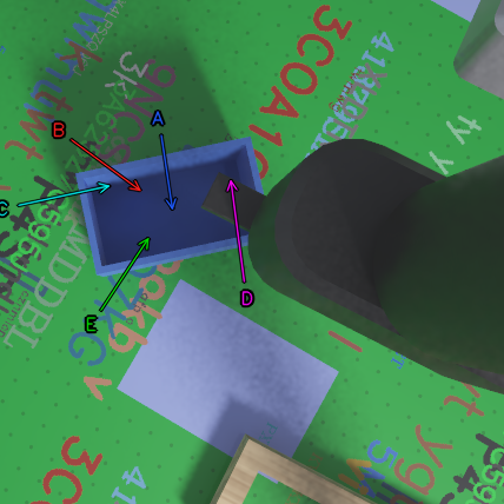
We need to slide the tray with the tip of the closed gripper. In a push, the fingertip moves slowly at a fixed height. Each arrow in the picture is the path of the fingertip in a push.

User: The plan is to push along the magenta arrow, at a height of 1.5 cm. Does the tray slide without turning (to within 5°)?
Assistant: No

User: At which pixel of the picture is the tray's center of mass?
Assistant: (172, 210)

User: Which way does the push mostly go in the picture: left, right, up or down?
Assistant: up

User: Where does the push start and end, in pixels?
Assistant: From (244, 281) to (230, 180)
